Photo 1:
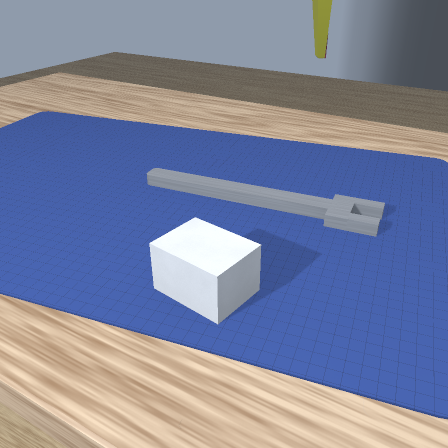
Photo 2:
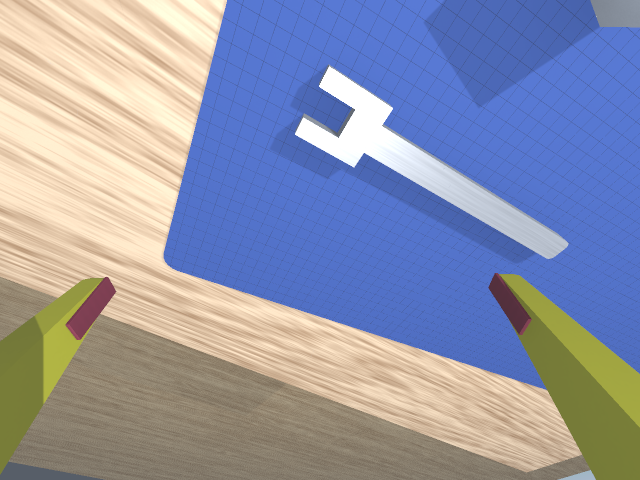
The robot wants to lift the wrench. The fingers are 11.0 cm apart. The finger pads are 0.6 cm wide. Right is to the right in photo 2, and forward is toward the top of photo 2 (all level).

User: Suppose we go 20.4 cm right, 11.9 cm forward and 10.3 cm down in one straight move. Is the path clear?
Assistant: No
